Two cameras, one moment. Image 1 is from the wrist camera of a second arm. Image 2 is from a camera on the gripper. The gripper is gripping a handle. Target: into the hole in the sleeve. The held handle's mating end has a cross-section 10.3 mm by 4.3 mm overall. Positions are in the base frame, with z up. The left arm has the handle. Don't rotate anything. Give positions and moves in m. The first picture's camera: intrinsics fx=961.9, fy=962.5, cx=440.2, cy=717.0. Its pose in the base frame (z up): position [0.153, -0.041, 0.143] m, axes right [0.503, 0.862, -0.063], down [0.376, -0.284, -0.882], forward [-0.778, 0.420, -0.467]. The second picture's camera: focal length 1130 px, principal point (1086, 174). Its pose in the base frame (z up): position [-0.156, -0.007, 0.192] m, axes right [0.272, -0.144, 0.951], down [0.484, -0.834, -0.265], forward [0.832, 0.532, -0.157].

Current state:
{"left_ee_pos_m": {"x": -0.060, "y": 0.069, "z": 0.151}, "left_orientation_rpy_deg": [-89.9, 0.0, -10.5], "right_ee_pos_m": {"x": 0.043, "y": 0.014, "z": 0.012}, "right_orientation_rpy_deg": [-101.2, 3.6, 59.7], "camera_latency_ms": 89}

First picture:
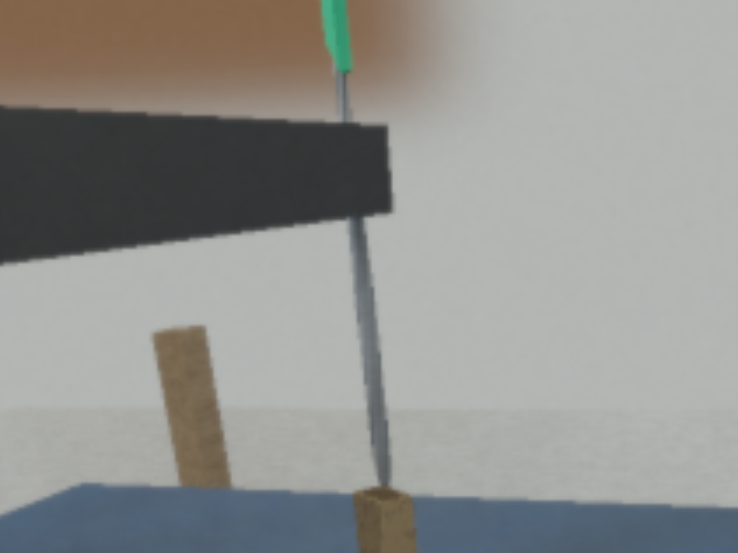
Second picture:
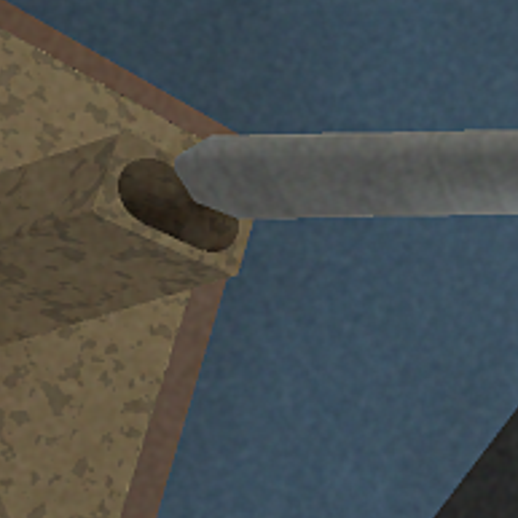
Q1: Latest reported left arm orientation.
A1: [-89.9, 0.0, -10.5]
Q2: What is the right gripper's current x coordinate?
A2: 0.043
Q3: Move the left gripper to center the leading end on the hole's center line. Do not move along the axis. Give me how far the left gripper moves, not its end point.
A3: {"x": 0.002, "y": -0.002, "z": 0.000}
